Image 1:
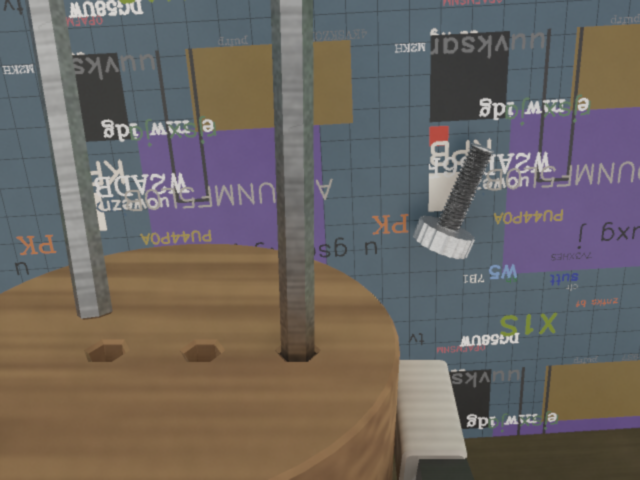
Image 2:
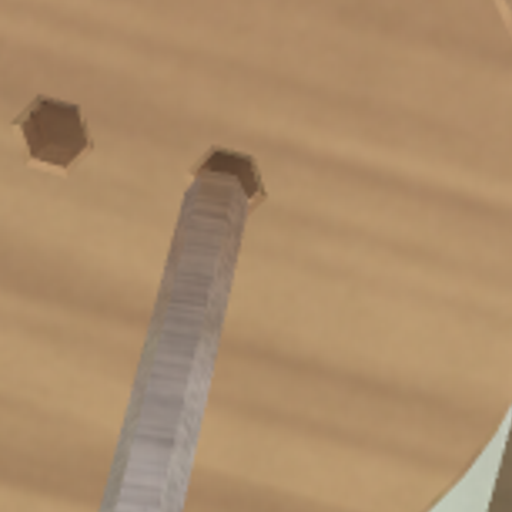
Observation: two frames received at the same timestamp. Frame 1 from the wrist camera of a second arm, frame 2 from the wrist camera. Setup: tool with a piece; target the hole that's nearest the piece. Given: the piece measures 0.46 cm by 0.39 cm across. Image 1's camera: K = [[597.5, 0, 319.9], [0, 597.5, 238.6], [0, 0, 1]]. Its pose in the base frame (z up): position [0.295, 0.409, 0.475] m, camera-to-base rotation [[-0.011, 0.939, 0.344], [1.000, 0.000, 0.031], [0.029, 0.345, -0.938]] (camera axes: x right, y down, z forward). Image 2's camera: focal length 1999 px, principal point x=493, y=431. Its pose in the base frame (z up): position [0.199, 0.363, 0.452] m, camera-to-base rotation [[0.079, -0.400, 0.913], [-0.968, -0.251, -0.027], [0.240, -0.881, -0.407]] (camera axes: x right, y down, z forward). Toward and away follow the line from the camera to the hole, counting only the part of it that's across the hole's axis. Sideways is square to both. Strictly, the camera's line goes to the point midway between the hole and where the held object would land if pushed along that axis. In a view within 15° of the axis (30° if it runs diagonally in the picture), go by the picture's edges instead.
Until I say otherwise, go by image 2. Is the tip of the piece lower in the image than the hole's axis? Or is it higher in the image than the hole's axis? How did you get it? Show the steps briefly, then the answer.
Tip at x=217, y=195, hole at x=225, y=185
Gap along the axis ≈ 6.0 mm
Pushed straight in, it lands at x=233, y=174
Its miss has a component of 12.0 px toward the top of the picture
Scale that way ≈ 13.54 px/mm
Offset = 12.0 / 13.54 = 0.9 mm
=> higher
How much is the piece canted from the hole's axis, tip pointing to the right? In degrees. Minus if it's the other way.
-2
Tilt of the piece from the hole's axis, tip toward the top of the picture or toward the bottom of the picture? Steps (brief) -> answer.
Tip at x=217, y=195
30 mm back along its center line: x=151, y=467
If it were straight, that would be at x=119, y=331
The difference has a component of 144.0 px toward the bottom of the picture
At about 16.6 px/mm, that's 144.0 / 16.6 = 8.7 mm
Its rear end leans asin(8.7 / 30) = 17° that way, so its tip points toward the top of the picture
=> up
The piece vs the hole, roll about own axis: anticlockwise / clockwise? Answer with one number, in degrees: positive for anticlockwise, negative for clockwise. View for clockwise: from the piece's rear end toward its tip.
5
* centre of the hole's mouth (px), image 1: x=106, y=350
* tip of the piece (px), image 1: x=95, y=315
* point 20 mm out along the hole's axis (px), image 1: x=84, y=211
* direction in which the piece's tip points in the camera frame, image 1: [0.11, 0.99, 0.12]
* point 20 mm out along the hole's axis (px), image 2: x=168, y=264
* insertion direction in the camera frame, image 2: [0.06, -0.36, 0.93]
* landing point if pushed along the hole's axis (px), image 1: x=101, y=354
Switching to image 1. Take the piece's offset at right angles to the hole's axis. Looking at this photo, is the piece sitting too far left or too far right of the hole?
It's sitting too far left.
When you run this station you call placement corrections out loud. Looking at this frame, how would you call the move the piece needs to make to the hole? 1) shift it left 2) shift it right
2
